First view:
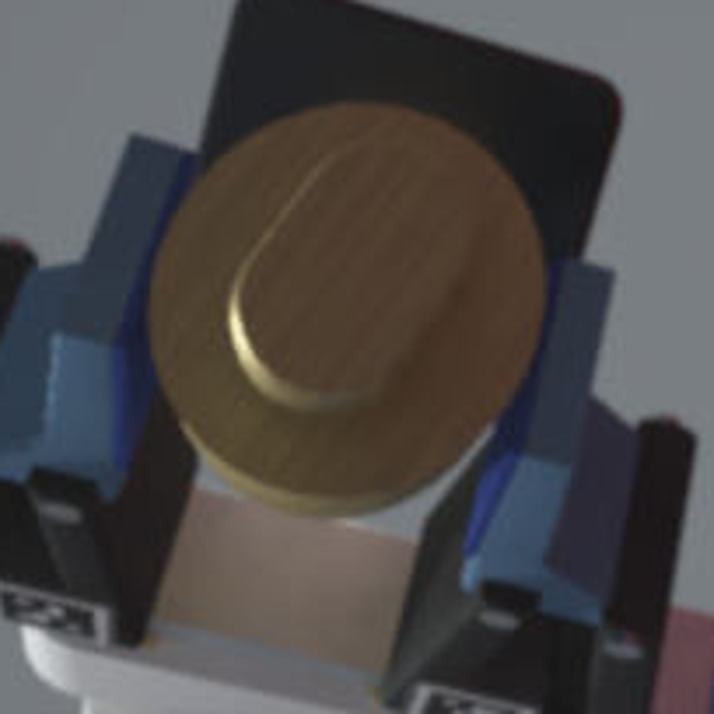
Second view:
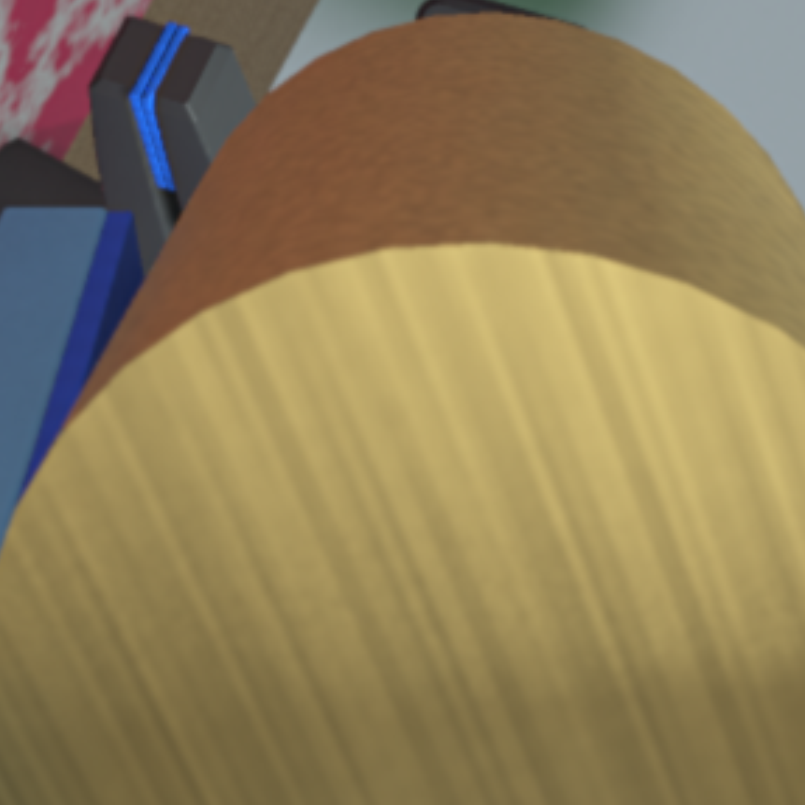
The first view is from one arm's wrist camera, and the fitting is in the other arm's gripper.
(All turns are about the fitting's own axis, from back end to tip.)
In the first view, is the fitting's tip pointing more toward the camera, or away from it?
toward

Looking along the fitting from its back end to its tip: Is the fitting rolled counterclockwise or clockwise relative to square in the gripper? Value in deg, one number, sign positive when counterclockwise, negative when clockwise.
19.9
